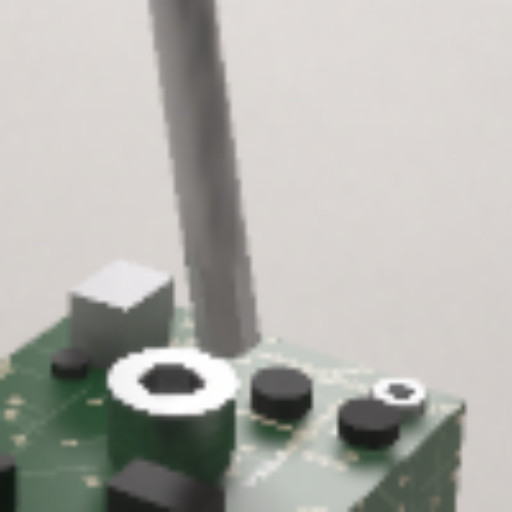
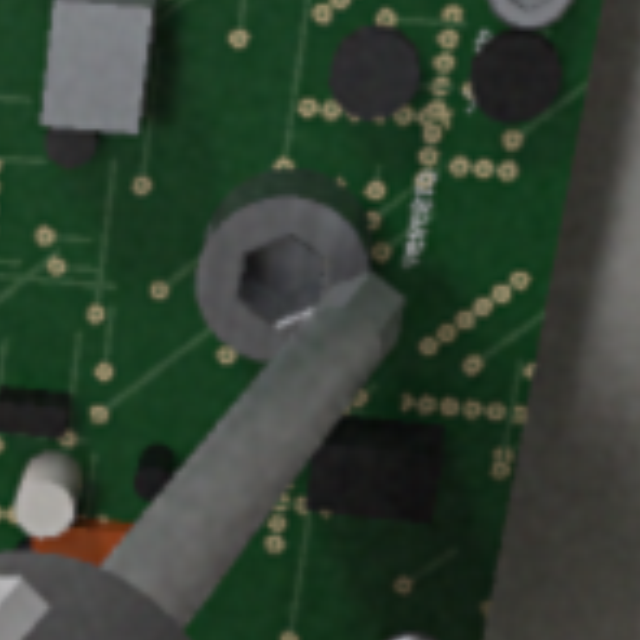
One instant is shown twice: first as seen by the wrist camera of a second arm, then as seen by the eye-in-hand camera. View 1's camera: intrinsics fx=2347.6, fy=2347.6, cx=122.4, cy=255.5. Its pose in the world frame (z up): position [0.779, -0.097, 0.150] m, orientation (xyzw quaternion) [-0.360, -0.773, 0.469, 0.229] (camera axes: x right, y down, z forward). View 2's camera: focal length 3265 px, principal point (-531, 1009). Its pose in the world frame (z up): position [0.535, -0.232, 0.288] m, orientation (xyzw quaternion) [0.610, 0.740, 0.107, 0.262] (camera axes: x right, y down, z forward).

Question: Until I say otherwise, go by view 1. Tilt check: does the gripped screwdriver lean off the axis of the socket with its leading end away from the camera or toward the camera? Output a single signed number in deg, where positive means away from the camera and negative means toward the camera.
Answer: -5

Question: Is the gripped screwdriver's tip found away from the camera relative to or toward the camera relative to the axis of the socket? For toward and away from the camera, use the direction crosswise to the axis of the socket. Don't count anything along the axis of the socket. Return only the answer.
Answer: Toward

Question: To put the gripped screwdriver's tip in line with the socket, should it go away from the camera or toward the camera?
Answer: Away

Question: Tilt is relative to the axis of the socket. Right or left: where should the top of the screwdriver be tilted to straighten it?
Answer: right

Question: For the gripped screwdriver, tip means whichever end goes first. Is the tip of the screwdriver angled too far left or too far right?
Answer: Too far right
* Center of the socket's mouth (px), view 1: (172, 380)
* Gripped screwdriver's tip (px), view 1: (229, 348)
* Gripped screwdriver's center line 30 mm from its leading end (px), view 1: (190, 64)
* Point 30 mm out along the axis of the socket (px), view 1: (180, 113)
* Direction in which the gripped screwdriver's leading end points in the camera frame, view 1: [0.14, 0.92, 0.36]
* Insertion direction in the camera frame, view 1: [-0.02, 0.89, 0.46]
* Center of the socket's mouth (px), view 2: (282, 280)
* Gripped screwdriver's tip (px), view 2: (365, 311)
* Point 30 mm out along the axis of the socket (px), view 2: (261, 403)
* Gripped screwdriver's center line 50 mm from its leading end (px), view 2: (198, 526)
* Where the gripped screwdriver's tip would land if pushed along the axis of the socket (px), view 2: (367, 288)
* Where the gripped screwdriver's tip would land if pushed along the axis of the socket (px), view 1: (227, 399)
